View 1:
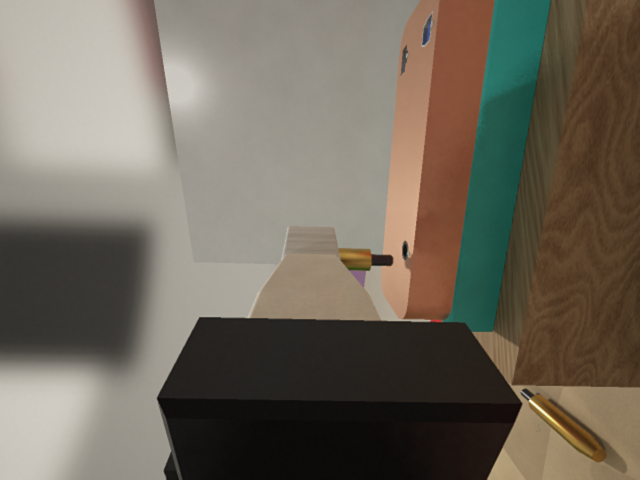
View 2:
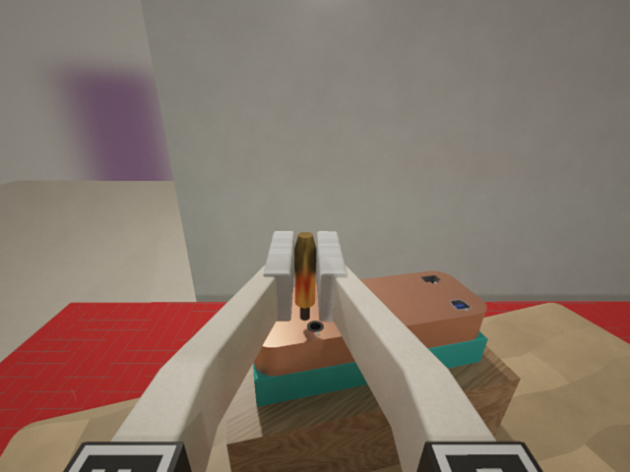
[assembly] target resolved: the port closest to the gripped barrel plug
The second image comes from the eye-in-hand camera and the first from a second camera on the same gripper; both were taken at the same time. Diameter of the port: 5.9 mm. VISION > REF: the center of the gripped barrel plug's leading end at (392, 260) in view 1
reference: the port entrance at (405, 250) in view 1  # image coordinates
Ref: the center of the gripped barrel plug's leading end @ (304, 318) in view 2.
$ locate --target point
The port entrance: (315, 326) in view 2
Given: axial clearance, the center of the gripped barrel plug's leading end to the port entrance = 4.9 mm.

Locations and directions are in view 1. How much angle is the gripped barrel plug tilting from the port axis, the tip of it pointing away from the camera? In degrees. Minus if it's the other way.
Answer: 0

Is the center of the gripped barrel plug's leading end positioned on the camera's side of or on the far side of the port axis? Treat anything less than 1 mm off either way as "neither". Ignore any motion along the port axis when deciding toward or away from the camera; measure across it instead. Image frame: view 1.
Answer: Far side

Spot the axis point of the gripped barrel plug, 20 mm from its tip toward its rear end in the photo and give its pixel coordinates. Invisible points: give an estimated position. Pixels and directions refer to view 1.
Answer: (350, 259)

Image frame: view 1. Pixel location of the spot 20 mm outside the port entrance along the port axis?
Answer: (361, 249)

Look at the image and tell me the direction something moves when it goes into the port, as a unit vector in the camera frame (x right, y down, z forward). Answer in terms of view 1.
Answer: [1.00, 0.03, 0.02]

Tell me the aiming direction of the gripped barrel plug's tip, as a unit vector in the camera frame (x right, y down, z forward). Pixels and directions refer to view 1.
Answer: [1.00, 0.03, 0.02]

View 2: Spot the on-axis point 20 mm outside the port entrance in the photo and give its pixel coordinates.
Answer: (316, 295)

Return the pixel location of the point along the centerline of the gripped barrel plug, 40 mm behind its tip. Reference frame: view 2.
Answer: (305, 251)

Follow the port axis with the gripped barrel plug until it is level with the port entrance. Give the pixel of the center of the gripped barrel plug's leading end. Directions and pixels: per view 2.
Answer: (304, 325)

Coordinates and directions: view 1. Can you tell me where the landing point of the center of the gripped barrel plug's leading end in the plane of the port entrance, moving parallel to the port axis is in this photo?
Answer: (402, 260)
